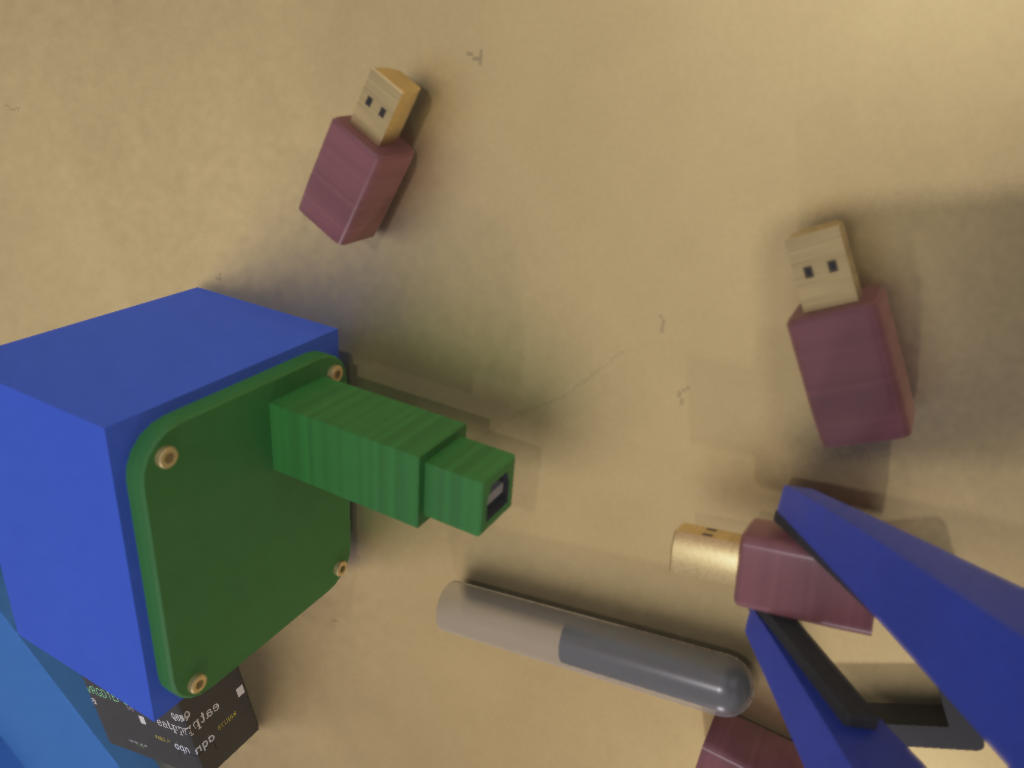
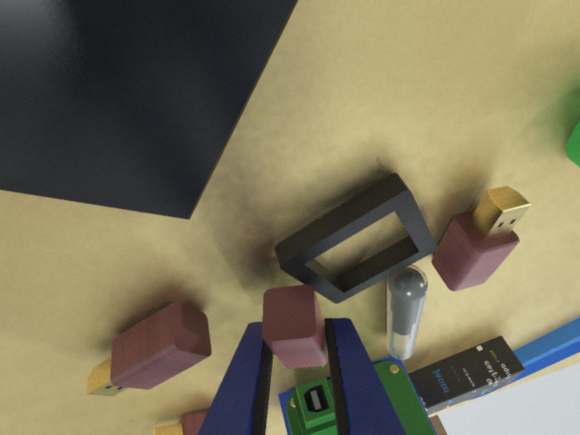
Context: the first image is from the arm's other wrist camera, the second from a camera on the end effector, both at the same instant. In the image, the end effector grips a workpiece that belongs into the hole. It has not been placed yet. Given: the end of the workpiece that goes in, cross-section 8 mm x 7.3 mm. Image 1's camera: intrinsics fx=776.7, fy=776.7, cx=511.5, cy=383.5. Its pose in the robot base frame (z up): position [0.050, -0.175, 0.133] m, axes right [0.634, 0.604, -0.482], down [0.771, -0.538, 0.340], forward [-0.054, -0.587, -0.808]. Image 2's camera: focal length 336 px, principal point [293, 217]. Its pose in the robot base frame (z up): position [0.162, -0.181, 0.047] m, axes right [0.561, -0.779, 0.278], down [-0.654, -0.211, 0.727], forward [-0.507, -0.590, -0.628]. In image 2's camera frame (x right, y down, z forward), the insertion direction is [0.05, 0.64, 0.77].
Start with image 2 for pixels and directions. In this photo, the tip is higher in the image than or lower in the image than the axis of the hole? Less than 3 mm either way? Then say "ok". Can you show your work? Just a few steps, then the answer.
Tip at [311, 356], hole at [315, 399]
Gap along the axis ≈ 34.7 mm
Pushed straight in, it lands at [312, 385]
Its miss has a component of 14.2 px up in the image
Scale that way ≈ 2.86 px/mm
Offset = 14.2 / 2.86 = 5.0 mm
So: Higher
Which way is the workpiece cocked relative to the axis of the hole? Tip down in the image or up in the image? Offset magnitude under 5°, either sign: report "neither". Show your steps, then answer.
Tip at [311, 356]
30 mm back along its center line: [291, 317]
If it were straight, that would be at [309, 315]
The difference has a component of 0.8 px down in the image
At about 3.93 px/mm, that's 0.8 / 3.93 = 0.2 mm
Its rear end leans asin(0.2 / 30) = 0° that way
So: neither
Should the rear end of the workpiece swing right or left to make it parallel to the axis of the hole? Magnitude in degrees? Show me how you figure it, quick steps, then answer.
Tip at [311, 356]
30 mm back along its center line: [291, 317]
If it were straight, that would be at [309, 315]
The difference has a component of 18.1 px left
At about 4.12 px/mm, that's 18.1 / 4.12 = 4.4 mm
Its rear end leans asin(4.4 / 30) = 8° that way, so its tip points right
So: 8° right
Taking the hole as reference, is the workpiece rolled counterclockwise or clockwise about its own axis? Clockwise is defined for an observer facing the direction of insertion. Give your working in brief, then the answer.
Across its tip, its midline runs from [299, 357] to [322, 355]
Matched to the hole, that would run from [300, 360] to [322, 352]
So it's rolled about 15° clockwise
So: Clockwise
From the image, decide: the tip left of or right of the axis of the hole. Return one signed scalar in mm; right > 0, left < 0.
-1.1
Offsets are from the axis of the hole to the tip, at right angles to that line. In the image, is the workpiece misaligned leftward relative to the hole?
Yes
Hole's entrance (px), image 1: [498, 495]
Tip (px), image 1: [676, 545]
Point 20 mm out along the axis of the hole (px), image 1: [591, 530]
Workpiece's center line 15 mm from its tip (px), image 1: [761, 563]
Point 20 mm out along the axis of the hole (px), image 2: [315, 385]
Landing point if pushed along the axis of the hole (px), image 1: [510, 485]
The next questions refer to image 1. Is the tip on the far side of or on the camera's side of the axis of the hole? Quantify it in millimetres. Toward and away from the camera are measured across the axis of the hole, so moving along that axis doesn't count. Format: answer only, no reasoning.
4.3 mm to the far side
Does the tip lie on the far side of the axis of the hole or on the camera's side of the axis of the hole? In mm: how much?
4.3 mm to the far side
